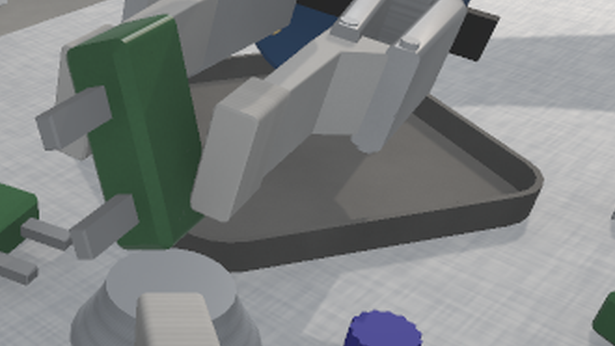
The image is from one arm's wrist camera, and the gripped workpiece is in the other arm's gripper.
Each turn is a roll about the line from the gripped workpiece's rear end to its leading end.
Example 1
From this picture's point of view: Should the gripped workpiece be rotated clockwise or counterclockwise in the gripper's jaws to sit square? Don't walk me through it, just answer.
Clockwise

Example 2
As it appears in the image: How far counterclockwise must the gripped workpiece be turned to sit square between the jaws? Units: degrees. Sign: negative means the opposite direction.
-28
